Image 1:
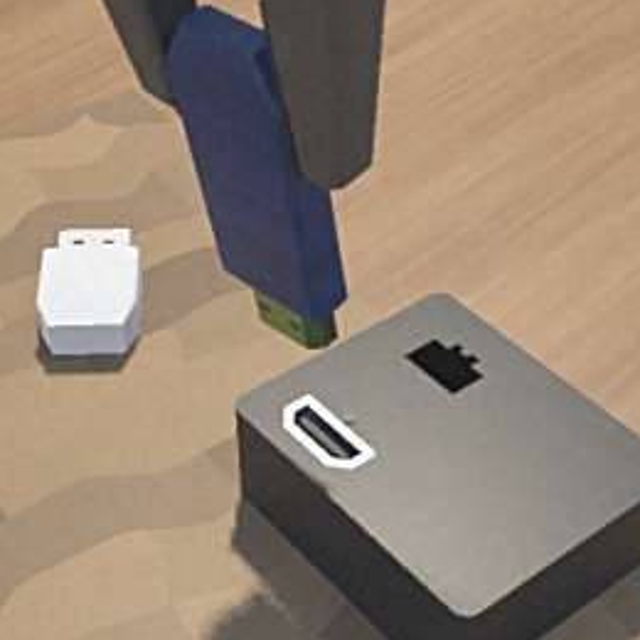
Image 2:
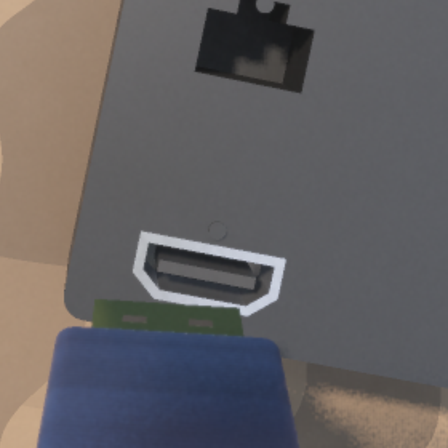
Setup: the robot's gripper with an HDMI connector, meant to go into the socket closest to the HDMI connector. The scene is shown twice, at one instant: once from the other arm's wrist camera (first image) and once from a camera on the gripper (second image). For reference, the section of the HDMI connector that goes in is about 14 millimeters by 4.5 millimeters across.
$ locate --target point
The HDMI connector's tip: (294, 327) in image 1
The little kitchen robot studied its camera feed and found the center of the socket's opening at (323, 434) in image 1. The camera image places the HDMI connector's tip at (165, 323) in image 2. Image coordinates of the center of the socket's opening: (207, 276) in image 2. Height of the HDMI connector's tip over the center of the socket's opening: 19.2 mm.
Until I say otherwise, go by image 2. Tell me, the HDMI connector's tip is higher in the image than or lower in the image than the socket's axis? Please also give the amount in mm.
lower, 0.2 mm
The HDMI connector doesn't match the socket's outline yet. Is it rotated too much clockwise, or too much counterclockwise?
It's rotated too much counterclockwise.
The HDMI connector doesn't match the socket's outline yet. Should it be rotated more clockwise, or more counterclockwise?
It should be rotated more clockwise.
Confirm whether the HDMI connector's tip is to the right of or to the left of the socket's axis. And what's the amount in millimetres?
left, 5.7 mm
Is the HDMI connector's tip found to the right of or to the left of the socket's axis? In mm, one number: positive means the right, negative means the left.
-5.7
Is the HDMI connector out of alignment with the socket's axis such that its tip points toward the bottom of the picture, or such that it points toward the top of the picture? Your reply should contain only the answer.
up
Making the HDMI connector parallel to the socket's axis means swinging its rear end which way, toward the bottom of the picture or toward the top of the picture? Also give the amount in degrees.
up, 9.8 degrees
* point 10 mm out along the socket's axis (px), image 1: (324, 388)
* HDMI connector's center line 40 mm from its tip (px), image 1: (243, 100)
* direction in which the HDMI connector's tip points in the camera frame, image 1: [0.12, 0.56, 0.82]
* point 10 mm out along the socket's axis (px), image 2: (215, 297)
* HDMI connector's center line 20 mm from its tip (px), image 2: (167, 429)
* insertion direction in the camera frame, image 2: [-0.08, -0.06, 1.00]
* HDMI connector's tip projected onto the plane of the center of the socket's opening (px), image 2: (157, 278)
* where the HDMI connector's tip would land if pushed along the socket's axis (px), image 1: (295, 418)
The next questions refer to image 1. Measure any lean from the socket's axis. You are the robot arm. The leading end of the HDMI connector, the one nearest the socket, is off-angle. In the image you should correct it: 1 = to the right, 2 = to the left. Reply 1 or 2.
2
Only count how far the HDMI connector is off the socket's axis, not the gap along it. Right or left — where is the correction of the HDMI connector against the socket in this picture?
Right
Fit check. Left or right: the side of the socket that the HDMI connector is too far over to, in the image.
Left
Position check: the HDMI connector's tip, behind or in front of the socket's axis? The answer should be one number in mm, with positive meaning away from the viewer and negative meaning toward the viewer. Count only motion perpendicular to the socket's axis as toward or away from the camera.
3.5
